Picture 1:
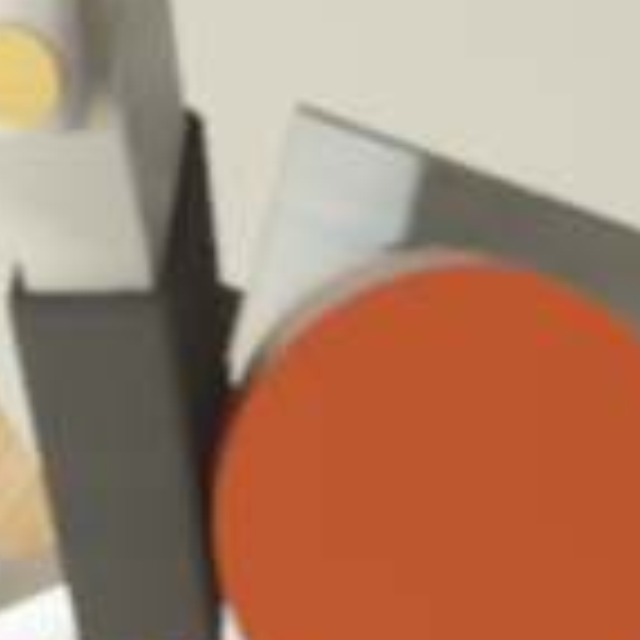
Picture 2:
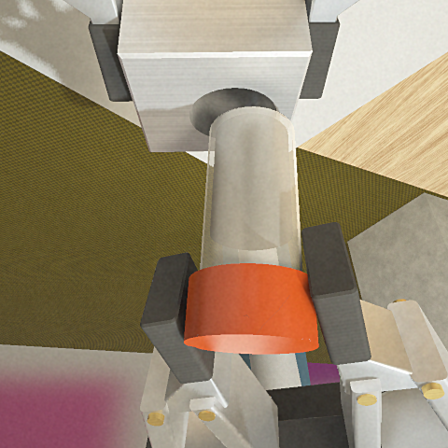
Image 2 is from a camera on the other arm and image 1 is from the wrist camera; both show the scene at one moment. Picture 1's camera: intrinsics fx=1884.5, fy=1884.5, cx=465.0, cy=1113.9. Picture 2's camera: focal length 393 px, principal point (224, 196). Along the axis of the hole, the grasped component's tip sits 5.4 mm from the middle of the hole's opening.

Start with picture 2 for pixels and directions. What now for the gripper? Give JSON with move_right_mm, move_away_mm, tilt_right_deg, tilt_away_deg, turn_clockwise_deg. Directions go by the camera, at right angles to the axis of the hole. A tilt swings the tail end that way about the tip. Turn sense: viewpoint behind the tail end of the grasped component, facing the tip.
{"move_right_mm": -5.2, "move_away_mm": -0.6, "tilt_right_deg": 3, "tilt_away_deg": 5, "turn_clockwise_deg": 0}
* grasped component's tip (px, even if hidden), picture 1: (377, 404)
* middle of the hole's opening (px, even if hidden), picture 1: (430, 423)
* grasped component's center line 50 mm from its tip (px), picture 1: (450, 512)
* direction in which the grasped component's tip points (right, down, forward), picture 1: [-0.13, -0.46, 0.88]
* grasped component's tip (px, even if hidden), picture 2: (251, 132)
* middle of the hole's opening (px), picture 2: (232, 116)
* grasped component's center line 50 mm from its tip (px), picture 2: (250, 308)
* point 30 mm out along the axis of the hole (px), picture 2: (236, 211)
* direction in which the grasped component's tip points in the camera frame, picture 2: [0.04, -0.88, 0.47]
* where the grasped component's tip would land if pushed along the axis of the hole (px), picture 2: (250, 116)
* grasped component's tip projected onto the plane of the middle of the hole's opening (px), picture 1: (374, 402)
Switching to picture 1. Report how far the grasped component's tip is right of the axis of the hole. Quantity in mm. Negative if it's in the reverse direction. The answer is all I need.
-5.0
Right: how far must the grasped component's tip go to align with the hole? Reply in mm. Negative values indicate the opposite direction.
5.0
